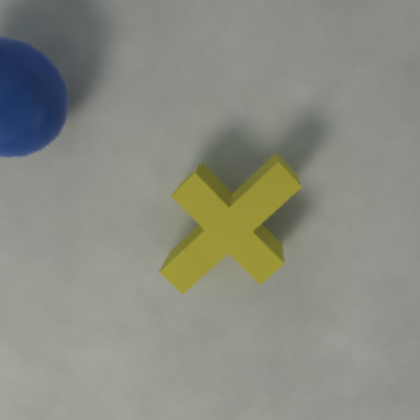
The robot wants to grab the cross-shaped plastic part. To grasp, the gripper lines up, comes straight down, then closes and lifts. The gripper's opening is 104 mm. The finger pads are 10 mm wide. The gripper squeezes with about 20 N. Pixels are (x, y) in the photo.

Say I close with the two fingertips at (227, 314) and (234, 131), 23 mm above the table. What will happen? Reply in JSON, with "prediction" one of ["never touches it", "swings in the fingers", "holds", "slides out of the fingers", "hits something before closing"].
{"prediction": "holds"}
